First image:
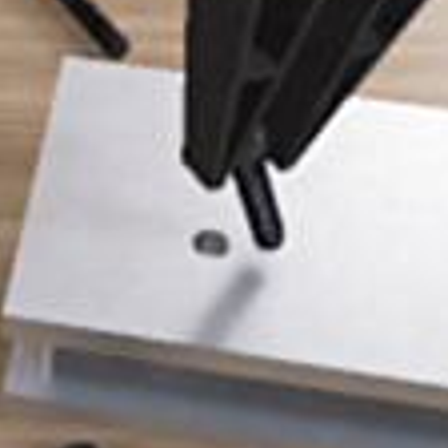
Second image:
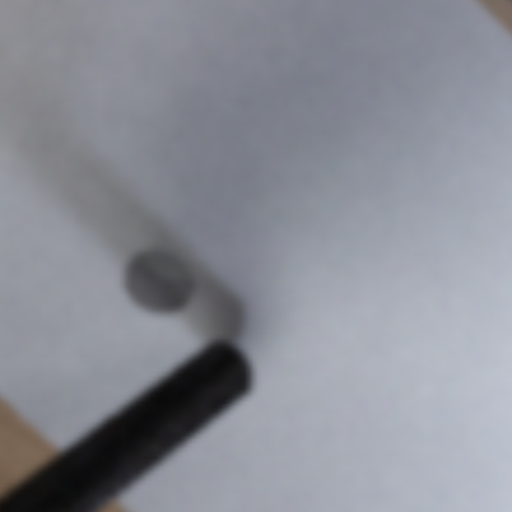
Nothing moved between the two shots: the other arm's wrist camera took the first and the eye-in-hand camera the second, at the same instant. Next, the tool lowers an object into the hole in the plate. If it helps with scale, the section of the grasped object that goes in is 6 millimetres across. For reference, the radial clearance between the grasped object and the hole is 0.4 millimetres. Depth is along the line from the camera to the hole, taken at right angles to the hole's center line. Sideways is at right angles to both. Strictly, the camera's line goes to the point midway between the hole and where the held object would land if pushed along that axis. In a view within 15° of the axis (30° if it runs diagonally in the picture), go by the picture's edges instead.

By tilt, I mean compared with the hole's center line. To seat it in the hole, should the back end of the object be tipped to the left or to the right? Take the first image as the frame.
right
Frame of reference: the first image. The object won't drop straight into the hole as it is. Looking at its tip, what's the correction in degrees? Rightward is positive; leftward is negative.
-14°
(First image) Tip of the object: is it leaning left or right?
Right.
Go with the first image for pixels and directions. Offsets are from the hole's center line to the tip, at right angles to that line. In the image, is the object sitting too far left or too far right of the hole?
Right
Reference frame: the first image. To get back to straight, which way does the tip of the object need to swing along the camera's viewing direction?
Toward the camera
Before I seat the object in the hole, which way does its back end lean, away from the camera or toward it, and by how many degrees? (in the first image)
Toward the camera, by 17 degrees.
